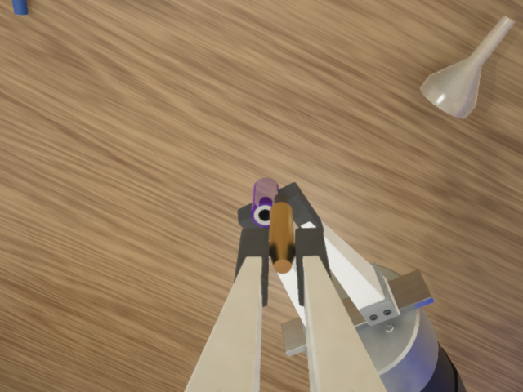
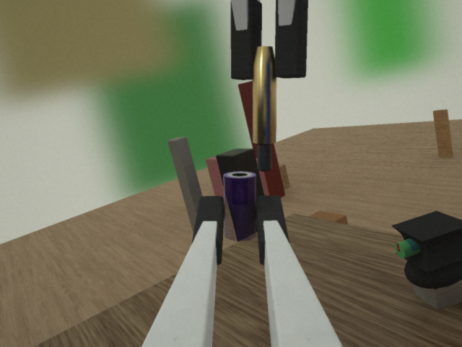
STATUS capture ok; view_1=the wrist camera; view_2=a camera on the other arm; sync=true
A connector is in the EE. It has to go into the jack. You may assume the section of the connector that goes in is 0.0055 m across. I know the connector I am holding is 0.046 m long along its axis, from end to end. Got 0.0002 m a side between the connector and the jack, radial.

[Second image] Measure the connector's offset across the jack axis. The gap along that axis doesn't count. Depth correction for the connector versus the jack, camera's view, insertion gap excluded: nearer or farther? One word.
nearer

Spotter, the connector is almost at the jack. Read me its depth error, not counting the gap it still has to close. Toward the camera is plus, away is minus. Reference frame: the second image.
-4.5 mm

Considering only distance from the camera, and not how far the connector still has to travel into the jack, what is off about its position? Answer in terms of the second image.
It is too far from the camera

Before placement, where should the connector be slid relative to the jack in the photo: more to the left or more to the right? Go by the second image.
It should be slid more to the left.

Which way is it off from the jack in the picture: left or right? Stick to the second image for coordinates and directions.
Right

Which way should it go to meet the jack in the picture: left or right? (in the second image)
Left
